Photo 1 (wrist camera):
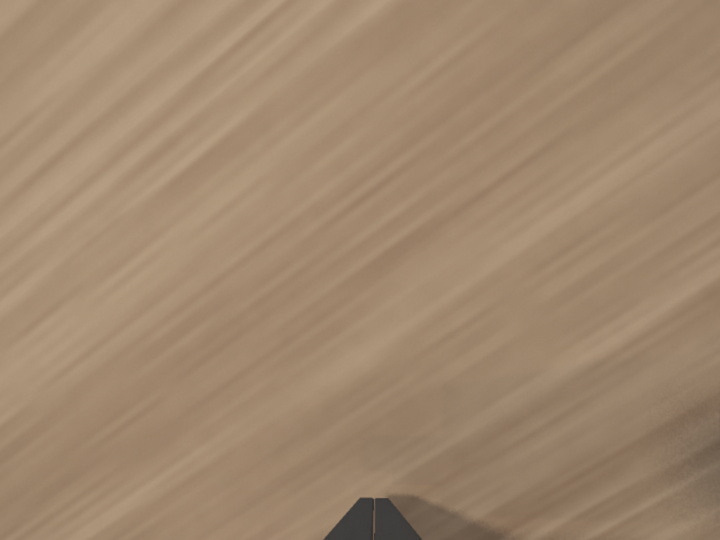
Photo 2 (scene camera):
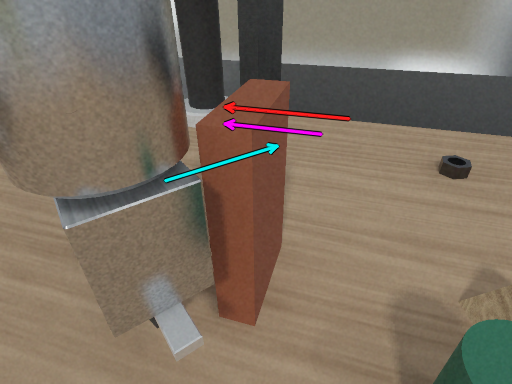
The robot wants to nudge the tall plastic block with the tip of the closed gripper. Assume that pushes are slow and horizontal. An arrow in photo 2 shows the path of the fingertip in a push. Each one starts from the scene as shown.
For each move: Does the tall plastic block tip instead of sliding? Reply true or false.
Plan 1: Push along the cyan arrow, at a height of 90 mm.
true
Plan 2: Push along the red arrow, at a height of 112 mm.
true
